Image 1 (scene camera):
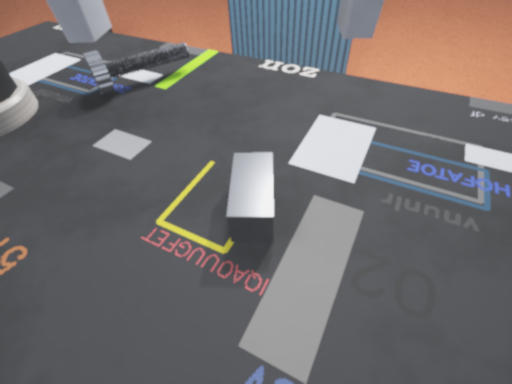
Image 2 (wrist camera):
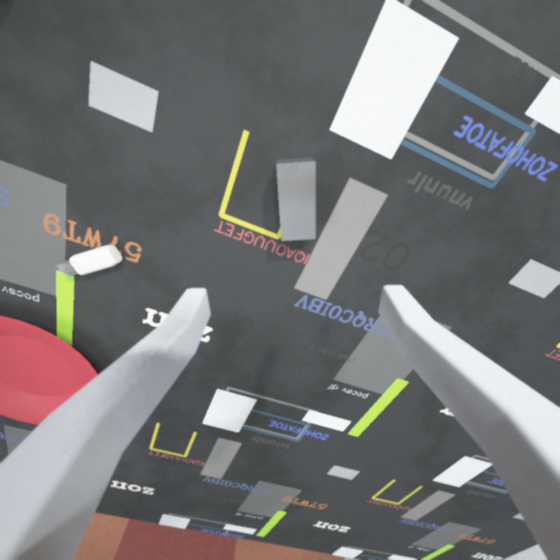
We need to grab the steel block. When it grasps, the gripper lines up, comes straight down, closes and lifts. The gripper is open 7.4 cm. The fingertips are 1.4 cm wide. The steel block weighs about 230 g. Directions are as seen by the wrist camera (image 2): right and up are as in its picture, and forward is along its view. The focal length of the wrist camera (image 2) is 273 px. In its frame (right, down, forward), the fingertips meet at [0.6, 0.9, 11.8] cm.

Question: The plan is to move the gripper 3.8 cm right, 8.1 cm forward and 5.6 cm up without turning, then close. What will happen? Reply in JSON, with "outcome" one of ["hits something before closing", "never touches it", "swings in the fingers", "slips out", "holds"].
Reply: {"outcome": "hits something before closing"}

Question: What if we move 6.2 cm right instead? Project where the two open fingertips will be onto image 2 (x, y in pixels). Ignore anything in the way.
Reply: [350, 302] and [525, 300]

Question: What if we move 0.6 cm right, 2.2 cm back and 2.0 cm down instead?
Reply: [207, 365] and [419, 363]

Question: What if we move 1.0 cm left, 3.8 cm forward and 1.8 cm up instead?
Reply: [208, 265] and [337, 262]

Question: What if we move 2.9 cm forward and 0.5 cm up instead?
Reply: [222, 288] and [360, 286]
